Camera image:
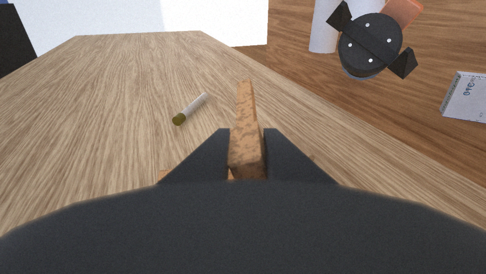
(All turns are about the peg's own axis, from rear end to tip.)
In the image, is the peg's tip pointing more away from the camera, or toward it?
away
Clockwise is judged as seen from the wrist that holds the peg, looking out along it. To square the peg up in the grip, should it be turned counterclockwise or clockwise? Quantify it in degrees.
clockwise, 18 degrees
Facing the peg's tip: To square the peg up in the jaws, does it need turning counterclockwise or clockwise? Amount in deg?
counterclockwise, 18 degrees
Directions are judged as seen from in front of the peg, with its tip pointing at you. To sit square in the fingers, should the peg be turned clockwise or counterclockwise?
counterclockwise
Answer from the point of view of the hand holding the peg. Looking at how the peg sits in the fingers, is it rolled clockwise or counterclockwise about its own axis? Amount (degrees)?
counterclockwise, 18 degrees
